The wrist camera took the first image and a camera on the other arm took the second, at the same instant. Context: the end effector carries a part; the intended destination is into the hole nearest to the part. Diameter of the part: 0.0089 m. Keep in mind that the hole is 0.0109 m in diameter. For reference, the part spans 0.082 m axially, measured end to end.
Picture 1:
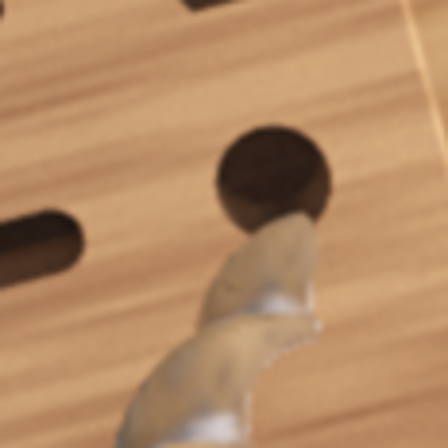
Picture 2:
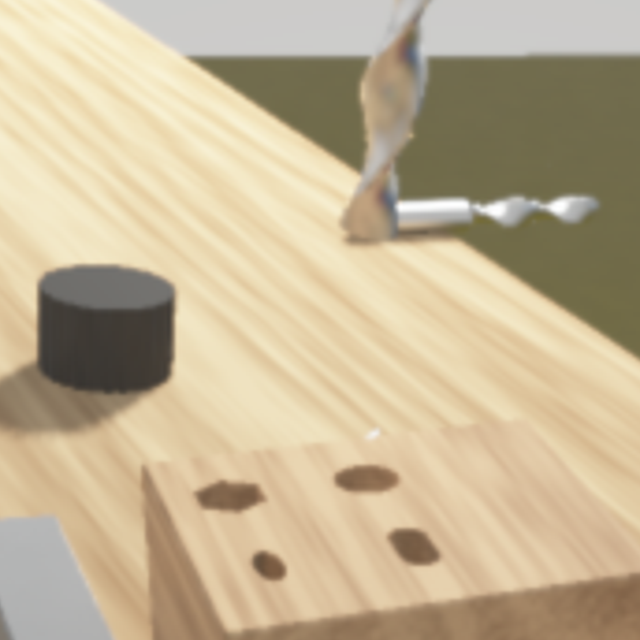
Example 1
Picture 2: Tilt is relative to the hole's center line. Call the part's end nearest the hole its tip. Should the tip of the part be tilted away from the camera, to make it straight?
No

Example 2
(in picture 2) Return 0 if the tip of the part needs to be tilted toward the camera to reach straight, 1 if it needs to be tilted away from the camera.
0

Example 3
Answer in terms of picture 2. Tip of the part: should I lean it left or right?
Right.

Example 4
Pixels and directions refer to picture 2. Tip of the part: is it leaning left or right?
Left.
